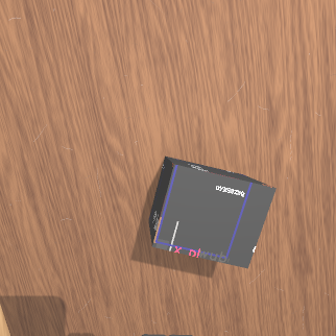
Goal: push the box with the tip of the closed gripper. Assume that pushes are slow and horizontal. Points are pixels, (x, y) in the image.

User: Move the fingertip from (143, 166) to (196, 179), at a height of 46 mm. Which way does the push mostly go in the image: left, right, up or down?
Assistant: right

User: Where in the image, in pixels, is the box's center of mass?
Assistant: (202, 206)

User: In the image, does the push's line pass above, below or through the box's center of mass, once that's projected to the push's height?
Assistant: Above it

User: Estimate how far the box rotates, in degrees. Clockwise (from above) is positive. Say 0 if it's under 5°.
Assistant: 23
